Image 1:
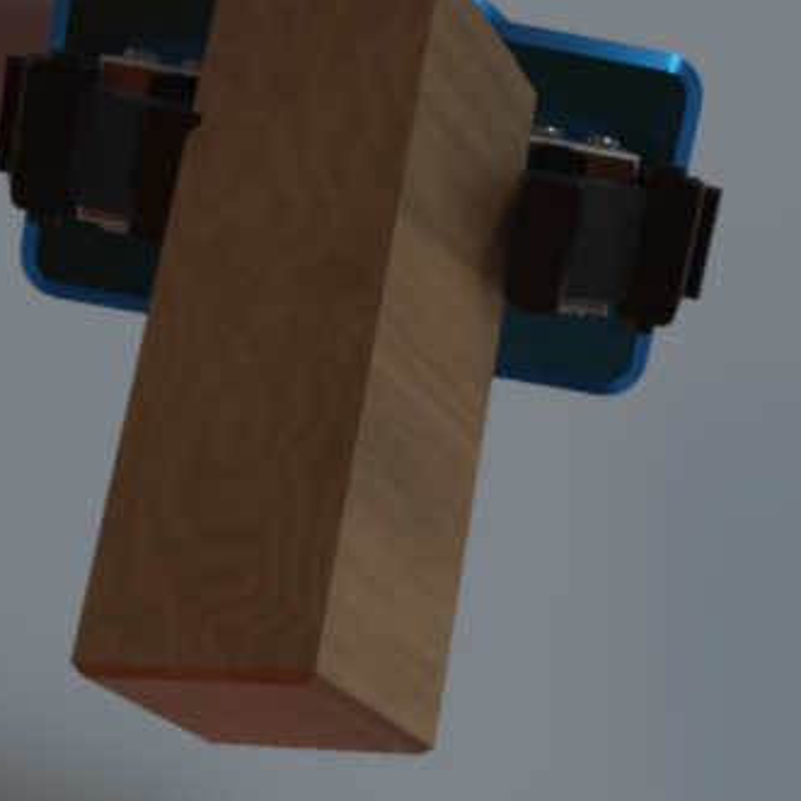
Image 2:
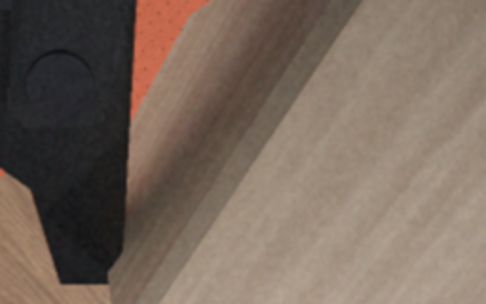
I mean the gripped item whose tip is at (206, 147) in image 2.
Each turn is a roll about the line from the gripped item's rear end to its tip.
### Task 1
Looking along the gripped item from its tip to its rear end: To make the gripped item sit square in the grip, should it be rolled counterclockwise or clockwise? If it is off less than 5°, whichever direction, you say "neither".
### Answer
clockwise
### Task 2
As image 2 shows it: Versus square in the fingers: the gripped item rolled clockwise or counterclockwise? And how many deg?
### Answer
31° clockwise
